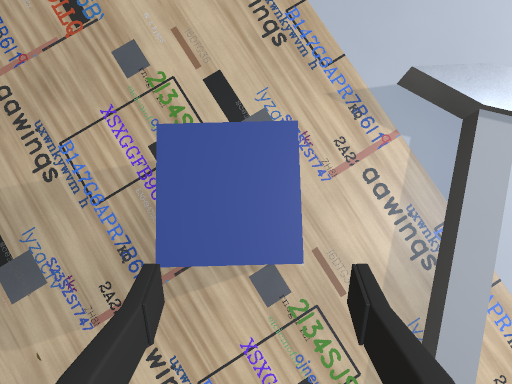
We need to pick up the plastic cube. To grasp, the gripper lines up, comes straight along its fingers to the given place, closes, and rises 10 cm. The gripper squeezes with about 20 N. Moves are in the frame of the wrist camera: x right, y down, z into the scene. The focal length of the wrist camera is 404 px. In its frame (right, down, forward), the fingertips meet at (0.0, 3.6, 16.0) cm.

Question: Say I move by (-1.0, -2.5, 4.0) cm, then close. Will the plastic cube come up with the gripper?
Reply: Yes.

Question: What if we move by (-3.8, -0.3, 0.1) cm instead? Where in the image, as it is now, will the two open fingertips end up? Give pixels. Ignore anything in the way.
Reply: (67, 274) and (252, 275)

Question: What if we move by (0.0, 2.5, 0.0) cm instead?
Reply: (162, 345) and (349, 345)
